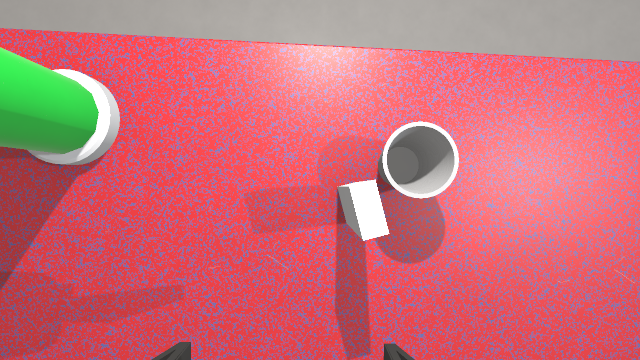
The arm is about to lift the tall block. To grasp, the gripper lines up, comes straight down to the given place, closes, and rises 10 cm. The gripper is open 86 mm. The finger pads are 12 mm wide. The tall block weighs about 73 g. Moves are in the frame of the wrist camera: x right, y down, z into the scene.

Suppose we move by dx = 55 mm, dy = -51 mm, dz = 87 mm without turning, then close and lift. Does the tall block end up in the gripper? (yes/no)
yes

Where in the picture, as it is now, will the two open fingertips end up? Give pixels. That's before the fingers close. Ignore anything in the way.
(316, 219) and (441, 220)

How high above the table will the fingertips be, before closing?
113 mm

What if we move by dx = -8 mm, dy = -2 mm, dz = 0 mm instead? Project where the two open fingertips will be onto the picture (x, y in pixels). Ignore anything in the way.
(171, 352) and (364, 353)

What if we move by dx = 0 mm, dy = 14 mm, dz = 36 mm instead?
(214, 349) and (372, 350)

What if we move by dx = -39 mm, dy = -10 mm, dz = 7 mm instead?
(111, 326) and (296, 327)
